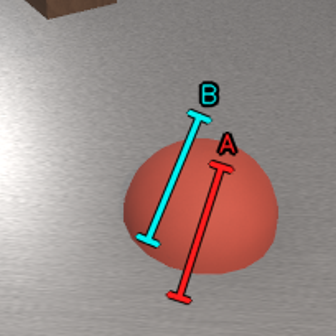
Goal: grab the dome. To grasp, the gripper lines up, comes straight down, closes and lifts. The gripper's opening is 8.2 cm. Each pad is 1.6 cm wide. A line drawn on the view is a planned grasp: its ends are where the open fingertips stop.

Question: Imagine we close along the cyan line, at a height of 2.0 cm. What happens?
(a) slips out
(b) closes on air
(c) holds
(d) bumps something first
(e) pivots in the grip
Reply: a
